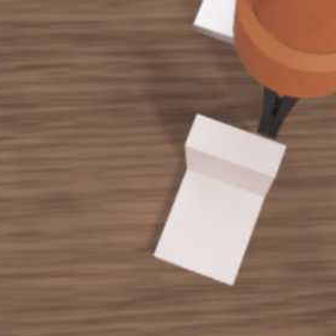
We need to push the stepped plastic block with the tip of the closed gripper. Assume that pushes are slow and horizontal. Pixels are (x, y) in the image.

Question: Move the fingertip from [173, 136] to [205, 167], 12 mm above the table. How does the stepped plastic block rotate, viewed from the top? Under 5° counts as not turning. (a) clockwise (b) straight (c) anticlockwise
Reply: b
